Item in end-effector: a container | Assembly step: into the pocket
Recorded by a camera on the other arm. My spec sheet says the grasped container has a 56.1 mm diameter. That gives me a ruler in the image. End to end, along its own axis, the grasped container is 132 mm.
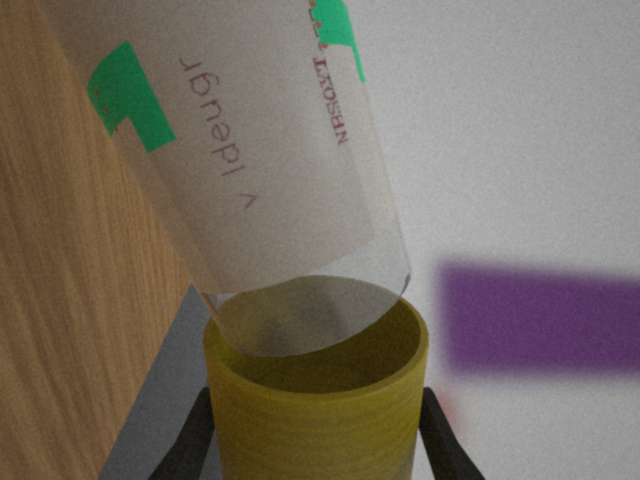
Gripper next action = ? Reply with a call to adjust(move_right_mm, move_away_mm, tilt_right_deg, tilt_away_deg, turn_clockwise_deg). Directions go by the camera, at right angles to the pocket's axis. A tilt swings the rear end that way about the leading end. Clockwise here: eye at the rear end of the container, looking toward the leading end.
adjust(0.0, 0.2, 19, 3, 0)
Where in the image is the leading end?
(315, 289)
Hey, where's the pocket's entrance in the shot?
(316, 315)
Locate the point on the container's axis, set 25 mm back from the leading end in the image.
(284, 211)
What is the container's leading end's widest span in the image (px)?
184
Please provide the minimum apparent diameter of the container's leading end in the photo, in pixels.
89
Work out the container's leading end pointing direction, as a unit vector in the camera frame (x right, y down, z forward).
[0.33, 0.89, 0.33]
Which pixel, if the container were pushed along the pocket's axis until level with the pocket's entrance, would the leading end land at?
(316, 315)
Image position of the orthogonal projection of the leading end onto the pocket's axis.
(315, 289)
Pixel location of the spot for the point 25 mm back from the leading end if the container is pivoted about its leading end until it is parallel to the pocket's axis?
(315, 205)
